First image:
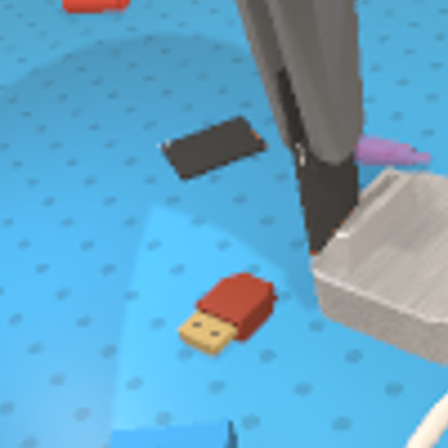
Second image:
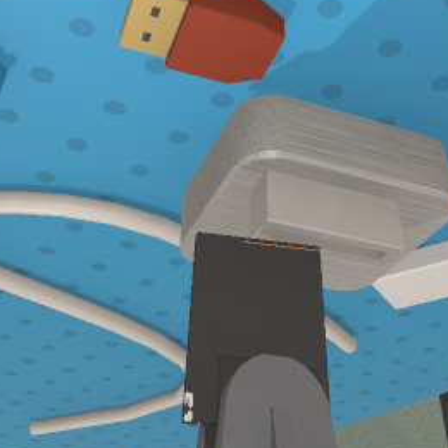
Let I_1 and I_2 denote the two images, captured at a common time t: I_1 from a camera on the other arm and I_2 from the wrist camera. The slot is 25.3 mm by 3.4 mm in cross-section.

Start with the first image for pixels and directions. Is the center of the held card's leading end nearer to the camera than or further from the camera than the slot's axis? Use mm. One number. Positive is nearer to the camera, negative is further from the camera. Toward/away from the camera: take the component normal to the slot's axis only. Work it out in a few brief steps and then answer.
The first image: leading end at (336, 227), slot at (368, 200)
The second image: leading end at (258, 241), slot at (329, 245)
Let g be the gap along the axis, d the offset away from the first image's camera, and s the offset to the right in the first image
s ≈ -9.3 mm
In the first image it looks -5.7 mm out along the axis: 0.81 g + 0.59 d + 0.01 s = -5.7
In the second image it looks -13.3 mm across the axis (right is positive): 0.98 d + 0.21 s = -13.3
Solving: g = 1.5 mm, d = -11.6 mm
Final answer: 11.6

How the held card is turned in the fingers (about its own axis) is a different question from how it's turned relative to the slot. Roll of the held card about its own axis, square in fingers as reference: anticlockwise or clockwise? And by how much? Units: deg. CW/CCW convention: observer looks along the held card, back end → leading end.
9° anticlockwise

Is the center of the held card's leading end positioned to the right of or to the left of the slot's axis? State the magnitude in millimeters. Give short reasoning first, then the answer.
Leading end at (336, 227), slot at (368, 200)
Gap along the axis ≈ 1.7 mm
Pushed straight in, it lands at (337, 232)
Its miss has a component of 35.6 px to the left
Scale that way ≈ 3.82 px/mm
Offset = 35.6 / 3.82 = 9.3 mm
Final answer: 9.3 mm left

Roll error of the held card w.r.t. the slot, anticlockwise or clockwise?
Anticlockwise
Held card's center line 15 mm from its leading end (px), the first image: (329, 180)
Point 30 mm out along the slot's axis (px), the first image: (353, 104)
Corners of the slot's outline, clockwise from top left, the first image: (334, 224), (390, 173), (400, 176), (345, 228)
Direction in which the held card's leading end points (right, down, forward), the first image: [0.05, 0.83, 0.55]
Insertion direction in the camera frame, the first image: [0.08, 0.84, 0.54]
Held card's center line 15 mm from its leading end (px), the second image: (258, 319)
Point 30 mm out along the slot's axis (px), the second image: (343, 407)
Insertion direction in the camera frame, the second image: [-0.03, -0.74, 0.67]
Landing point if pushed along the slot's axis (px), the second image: (258, 233)

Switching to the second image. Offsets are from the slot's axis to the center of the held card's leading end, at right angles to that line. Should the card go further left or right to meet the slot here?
right

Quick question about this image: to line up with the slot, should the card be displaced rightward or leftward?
It should be displaced rightward.
